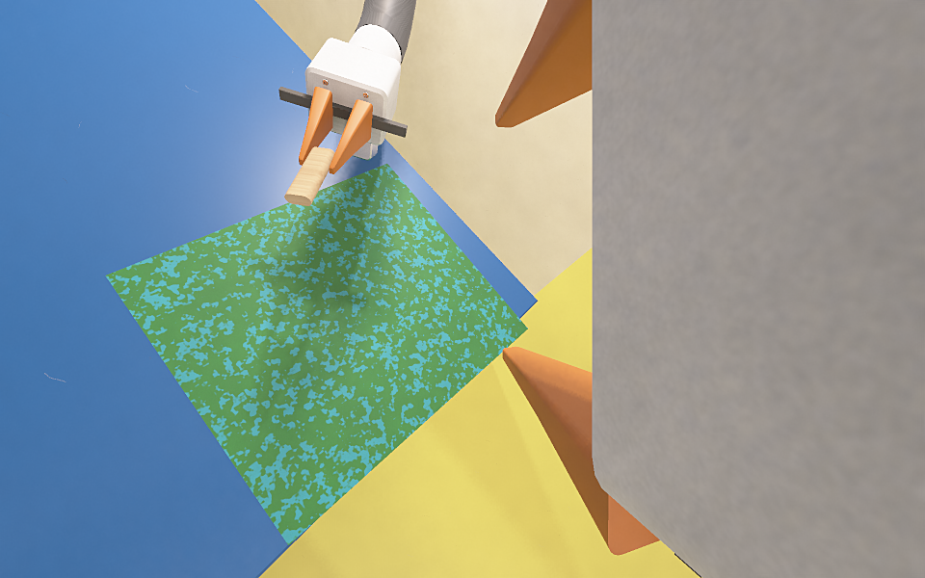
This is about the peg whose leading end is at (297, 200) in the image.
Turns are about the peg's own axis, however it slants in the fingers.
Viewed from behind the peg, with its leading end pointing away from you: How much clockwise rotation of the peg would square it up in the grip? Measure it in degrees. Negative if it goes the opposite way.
-13
